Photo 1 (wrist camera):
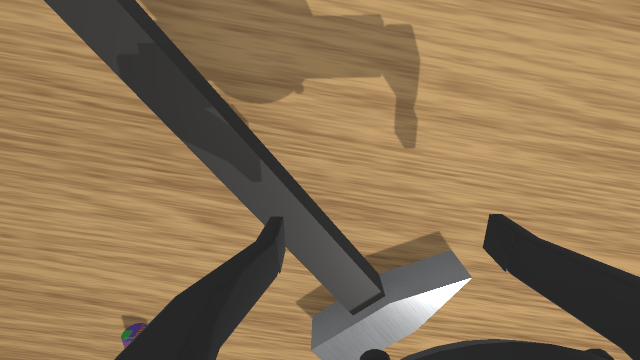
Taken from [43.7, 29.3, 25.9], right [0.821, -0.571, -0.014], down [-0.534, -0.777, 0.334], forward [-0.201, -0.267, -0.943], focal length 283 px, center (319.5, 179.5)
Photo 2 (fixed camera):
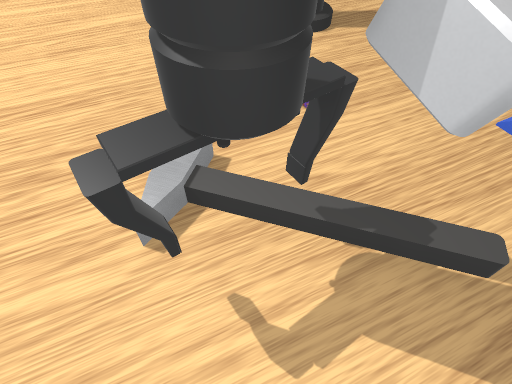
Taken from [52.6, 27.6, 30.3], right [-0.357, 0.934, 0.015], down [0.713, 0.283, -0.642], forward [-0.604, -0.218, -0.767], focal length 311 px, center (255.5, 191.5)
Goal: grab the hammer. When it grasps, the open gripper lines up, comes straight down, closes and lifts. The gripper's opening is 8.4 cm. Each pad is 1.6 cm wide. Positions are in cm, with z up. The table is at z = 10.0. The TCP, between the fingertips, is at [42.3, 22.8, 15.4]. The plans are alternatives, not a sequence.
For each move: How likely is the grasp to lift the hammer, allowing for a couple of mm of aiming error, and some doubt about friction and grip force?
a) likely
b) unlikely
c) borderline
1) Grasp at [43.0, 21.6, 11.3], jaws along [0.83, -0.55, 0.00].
b
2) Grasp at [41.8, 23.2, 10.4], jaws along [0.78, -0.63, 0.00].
b
